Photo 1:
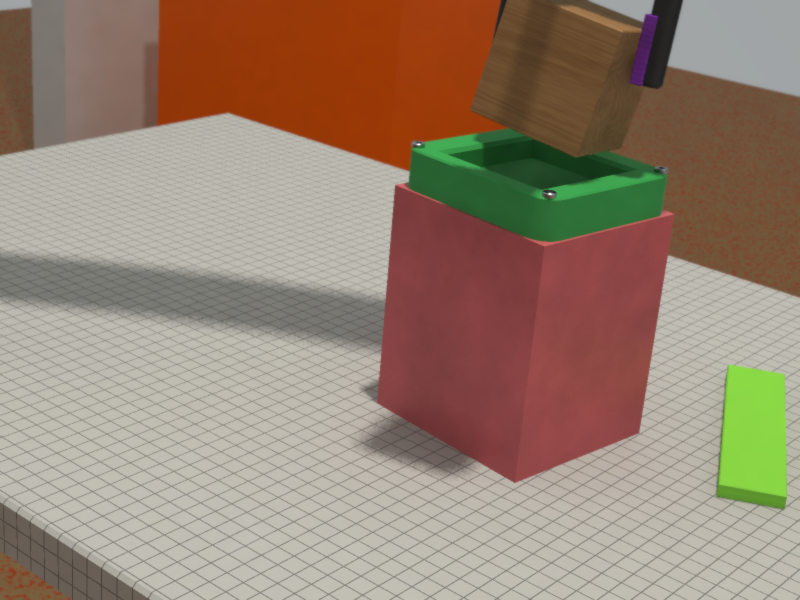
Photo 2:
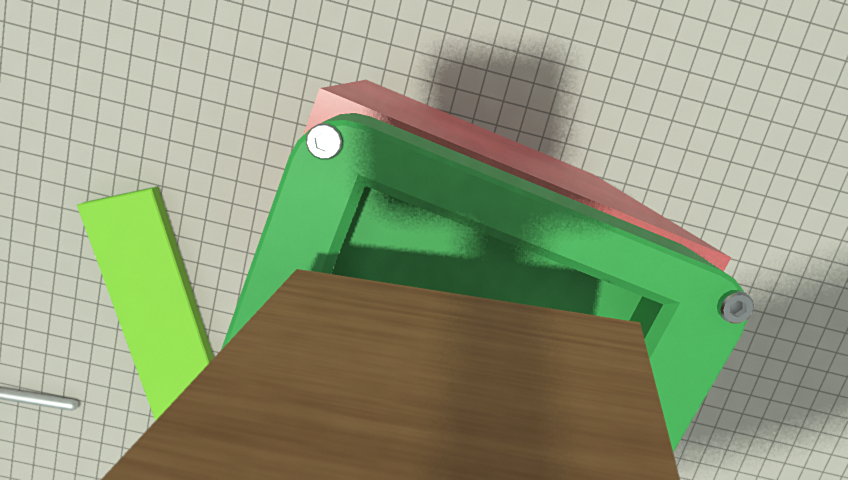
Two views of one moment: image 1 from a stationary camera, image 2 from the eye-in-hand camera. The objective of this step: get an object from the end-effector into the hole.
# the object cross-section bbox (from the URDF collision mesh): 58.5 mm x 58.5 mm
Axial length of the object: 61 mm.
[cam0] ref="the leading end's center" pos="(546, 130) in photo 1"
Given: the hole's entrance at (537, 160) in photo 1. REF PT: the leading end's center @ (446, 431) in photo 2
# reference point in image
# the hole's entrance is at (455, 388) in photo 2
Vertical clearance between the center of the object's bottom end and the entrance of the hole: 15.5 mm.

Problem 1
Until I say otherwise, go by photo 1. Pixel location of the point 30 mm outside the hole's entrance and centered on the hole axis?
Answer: (545, 100)
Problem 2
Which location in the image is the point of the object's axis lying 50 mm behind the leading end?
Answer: (582, 32)
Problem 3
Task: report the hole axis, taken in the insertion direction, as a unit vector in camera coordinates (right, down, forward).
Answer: [-0.08, 0.92, 0.37]
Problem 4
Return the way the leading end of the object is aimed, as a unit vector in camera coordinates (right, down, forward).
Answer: [-0.30, 0.89, 0.34]
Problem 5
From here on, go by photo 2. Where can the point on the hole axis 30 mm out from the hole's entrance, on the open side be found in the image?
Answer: (464, 477)
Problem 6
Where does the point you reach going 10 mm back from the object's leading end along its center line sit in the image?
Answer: (437, 468)
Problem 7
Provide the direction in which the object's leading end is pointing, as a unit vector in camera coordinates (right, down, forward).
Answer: [0.19, -0.36, 0.91]
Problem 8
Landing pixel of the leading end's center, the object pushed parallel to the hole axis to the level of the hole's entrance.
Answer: (443, 390)
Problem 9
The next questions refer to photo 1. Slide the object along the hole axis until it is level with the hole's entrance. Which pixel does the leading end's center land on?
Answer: (542, 160)
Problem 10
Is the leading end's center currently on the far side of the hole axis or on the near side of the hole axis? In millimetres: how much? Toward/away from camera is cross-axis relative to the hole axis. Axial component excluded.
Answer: Near side, 0.3 mm
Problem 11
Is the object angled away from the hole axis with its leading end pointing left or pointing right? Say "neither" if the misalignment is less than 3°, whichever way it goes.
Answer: Left
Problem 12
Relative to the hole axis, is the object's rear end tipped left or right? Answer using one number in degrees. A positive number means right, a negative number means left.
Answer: 12.8
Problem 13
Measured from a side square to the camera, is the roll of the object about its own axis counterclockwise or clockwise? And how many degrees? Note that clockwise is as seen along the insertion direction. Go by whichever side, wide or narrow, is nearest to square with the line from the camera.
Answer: Clockwise, 20.8°
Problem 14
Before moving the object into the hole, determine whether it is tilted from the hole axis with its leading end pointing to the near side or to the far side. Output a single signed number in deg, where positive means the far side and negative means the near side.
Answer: -2.4
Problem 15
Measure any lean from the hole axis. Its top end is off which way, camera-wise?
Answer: Away from the camera.
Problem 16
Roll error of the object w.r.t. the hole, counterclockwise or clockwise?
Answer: Counterclockwise
